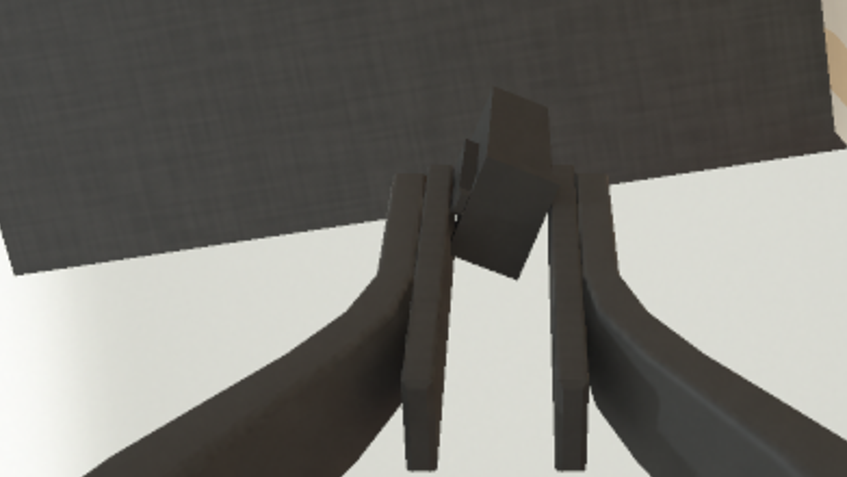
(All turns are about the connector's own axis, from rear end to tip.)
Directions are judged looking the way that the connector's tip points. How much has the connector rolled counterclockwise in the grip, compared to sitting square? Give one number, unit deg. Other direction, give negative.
-22
